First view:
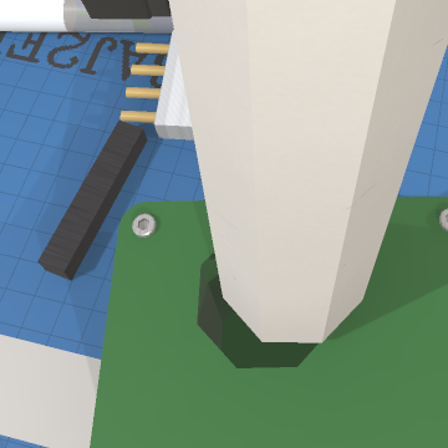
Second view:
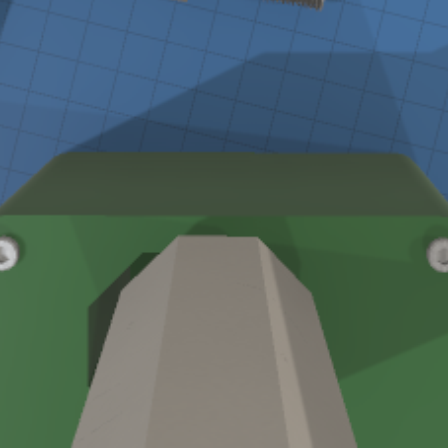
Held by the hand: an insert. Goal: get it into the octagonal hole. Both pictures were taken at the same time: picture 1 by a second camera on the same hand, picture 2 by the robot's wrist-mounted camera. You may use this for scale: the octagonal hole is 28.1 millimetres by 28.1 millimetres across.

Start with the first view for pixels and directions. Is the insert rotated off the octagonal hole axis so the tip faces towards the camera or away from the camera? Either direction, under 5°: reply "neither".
neither

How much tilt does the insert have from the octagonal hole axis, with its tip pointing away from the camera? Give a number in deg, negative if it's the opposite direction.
-1

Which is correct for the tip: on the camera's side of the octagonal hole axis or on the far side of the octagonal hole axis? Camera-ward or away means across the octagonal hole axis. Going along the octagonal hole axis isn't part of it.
Far side

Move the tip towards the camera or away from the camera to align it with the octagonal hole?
Towards

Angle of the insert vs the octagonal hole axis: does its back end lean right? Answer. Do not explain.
Yes
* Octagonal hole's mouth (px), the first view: (268, 292)
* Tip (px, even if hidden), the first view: (293, 270)
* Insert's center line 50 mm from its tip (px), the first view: (300, 166)
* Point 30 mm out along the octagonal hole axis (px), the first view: (260, 244)
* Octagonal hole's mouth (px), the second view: (181, 347)
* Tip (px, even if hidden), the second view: (215, 329)
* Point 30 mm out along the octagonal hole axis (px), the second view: (162, 444)
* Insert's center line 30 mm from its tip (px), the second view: (214, 421)
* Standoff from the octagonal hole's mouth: 3 mm
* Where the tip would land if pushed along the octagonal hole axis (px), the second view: (216, 323)
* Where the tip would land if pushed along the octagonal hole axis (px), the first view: (293, 274)

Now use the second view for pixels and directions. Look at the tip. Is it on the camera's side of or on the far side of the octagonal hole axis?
Camera's side
